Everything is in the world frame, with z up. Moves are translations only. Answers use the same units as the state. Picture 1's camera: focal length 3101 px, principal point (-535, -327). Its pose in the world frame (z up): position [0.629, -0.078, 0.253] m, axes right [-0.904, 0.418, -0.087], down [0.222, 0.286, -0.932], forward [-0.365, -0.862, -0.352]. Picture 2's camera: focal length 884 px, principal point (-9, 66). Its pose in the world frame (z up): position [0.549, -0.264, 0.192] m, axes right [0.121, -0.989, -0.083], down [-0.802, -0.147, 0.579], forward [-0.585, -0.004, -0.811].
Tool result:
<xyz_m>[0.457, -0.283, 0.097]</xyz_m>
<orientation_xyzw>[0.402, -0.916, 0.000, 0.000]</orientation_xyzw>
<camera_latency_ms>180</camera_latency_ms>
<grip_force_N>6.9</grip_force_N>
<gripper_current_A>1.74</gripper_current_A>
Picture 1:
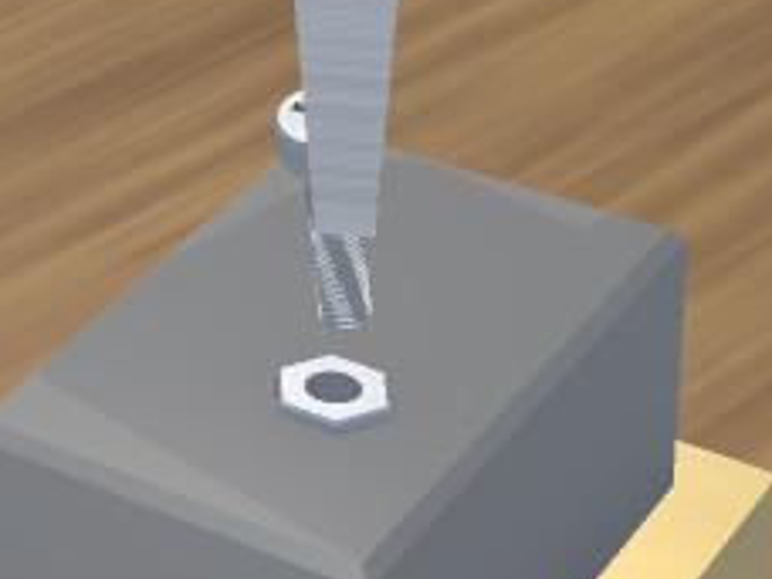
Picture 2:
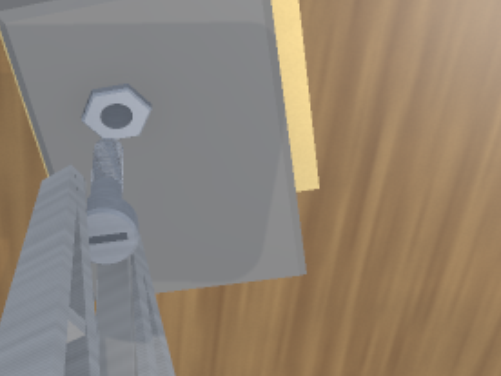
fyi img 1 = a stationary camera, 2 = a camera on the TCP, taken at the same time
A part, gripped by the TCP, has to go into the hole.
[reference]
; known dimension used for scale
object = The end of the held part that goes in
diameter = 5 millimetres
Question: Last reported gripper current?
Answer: 1.74 A

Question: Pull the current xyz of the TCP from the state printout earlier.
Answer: [0.457, -0.283, 0.097]

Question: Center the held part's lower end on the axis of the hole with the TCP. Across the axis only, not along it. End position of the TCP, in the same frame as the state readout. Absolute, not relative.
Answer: [0.457, -0.285, 0.097]

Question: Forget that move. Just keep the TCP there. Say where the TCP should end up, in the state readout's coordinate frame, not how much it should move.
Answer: [0.457, -0.283, 0.097]
